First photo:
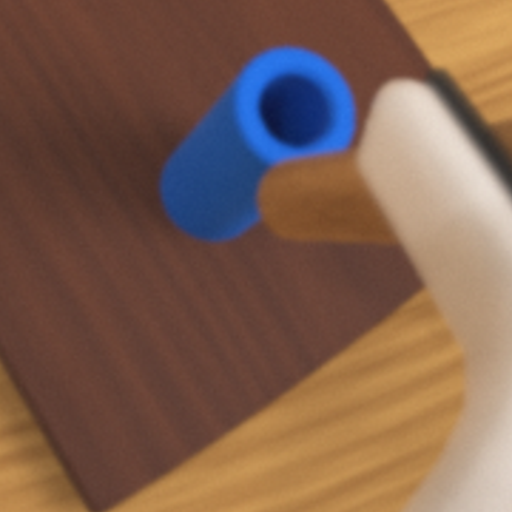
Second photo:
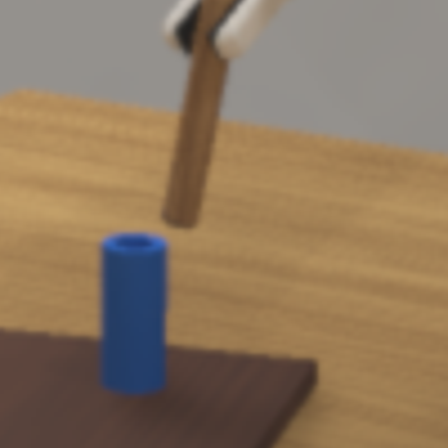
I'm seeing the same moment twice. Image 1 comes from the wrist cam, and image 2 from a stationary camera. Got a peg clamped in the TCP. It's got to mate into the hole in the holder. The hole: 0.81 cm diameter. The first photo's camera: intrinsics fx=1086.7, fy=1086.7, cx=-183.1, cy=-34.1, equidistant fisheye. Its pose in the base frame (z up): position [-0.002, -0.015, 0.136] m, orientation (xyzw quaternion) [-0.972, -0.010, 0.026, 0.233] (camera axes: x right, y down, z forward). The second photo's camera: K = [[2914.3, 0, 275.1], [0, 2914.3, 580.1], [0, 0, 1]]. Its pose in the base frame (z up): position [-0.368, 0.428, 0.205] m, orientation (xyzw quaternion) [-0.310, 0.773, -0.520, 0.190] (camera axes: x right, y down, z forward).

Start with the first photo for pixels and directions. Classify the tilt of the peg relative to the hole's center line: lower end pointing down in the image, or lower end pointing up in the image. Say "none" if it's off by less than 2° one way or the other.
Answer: Up
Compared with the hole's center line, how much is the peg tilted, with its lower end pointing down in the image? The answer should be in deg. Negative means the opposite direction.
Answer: -14
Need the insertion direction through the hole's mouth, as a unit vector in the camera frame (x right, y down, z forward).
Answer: [0.05, 0.45, 0.89]
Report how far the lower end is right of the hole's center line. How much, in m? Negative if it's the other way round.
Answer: -0.003
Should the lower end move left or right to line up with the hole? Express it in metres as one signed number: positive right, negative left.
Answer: +0.003
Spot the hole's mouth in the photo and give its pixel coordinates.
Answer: (296, 107)
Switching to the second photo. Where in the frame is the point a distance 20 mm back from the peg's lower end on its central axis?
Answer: (196, 131)
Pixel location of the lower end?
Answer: (178, 227)
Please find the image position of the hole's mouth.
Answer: (134, 241)
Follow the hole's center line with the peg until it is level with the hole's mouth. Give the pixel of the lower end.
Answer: (177, 235)
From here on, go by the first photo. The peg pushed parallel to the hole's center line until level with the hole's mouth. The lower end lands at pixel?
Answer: (283, 203)
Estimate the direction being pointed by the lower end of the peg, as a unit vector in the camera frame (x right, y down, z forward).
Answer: [0.06, 0.22, 0.97]
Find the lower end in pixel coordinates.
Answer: (290, 199)
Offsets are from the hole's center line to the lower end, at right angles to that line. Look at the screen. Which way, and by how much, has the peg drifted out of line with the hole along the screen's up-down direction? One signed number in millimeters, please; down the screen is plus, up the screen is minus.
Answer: +10 mm
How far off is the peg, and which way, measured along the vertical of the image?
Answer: 10 mm toward the bottom
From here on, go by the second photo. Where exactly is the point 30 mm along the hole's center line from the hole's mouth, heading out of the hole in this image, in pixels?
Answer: (136, 97)
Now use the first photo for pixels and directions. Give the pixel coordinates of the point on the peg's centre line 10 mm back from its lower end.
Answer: (330, 196)
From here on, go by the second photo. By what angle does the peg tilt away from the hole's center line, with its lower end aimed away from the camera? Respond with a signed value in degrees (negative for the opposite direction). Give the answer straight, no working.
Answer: -10
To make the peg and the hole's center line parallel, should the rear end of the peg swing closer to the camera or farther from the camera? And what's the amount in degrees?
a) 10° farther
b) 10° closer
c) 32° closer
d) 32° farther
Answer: b
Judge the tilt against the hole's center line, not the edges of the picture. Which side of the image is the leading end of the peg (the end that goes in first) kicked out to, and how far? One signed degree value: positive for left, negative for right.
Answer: 10°
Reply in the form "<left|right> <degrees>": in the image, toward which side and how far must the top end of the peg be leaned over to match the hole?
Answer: left 10
